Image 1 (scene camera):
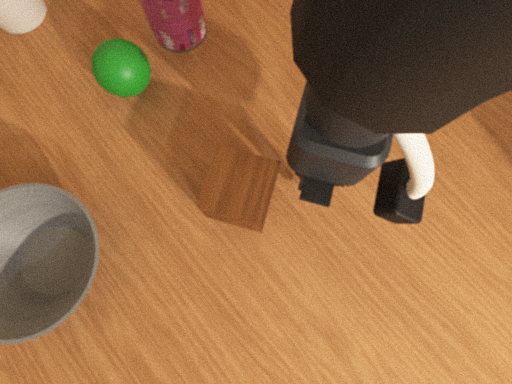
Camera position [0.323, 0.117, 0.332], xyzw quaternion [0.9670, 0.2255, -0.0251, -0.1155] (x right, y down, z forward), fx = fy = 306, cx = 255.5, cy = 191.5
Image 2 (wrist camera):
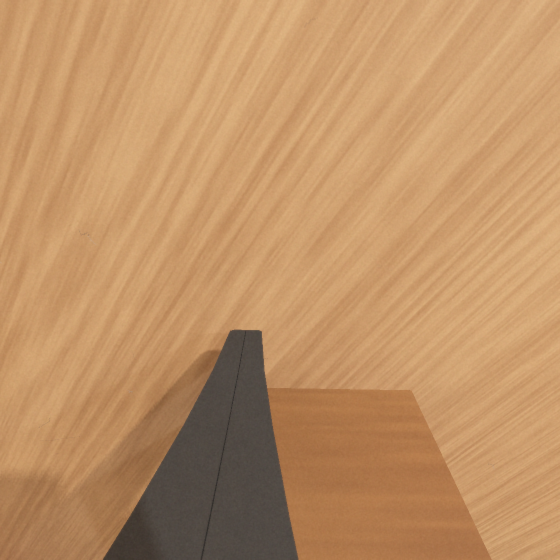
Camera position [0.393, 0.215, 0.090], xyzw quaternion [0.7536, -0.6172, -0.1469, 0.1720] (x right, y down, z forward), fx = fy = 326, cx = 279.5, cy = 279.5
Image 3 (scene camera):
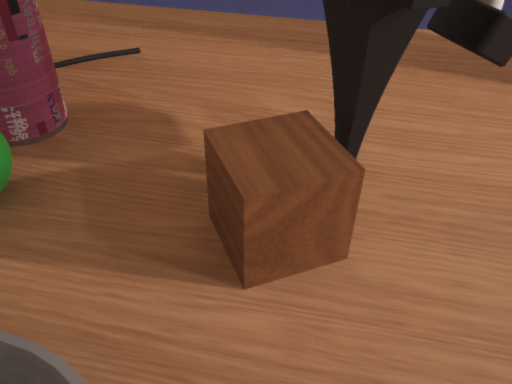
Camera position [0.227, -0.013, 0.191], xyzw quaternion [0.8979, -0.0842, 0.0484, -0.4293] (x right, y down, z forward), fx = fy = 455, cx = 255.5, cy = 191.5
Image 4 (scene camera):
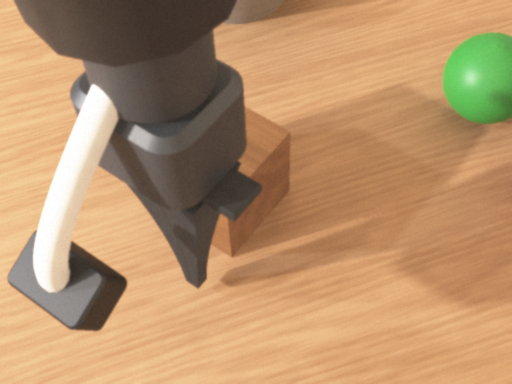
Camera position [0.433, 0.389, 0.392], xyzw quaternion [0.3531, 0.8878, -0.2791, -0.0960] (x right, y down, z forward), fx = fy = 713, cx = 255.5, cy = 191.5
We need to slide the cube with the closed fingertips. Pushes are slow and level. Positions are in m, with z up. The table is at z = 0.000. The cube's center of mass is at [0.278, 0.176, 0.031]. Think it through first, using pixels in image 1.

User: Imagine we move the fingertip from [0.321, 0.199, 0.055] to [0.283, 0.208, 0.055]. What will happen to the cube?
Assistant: Center of mass: [241, 191]
Path: [292, 183] to [260, 158]
Looking along the push, its line passes 0.033 m right of the center of mass.
Pushing on the right turns it counterclockwise.
Answer: It slides, and turns counterclockwise by about 25° (seen from above).
